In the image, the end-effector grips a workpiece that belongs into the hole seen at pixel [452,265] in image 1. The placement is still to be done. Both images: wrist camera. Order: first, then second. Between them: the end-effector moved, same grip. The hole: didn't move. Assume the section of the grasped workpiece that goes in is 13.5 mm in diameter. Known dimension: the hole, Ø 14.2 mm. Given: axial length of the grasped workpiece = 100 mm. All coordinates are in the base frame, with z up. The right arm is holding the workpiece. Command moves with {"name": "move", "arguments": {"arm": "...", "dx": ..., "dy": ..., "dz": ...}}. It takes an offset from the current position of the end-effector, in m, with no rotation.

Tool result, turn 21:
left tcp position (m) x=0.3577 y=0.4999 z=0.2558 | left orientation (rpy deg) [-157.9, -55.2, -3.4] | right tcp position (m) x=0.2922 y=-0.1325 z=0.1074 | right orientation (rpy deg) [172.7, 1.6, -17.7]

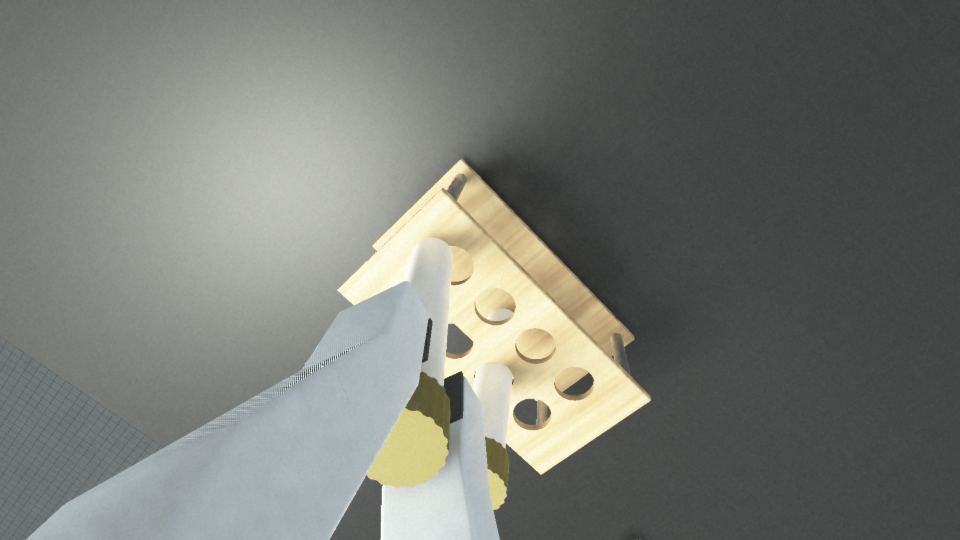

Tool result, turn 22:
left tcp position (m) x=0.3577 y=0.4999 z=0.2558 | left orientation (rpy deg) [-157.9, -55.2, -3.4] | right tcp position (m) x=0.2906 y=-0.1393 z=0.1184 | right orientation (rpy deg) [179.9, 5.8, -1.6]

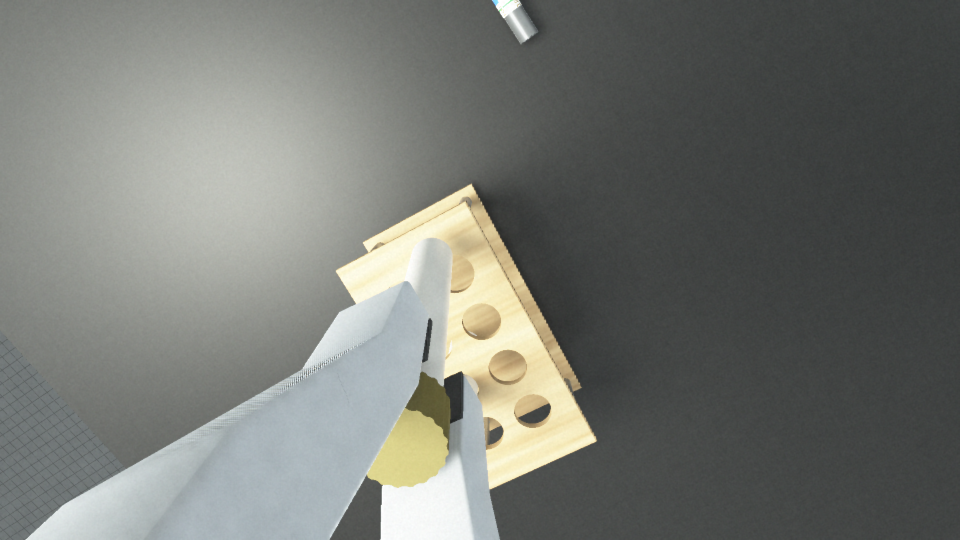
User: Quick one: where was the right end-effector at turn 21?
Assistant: x=0.2922 y=-0.1325 z=0.1074
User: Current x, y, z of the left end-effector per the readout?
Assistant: x=0.3577 y=0.4999 z=0.2558
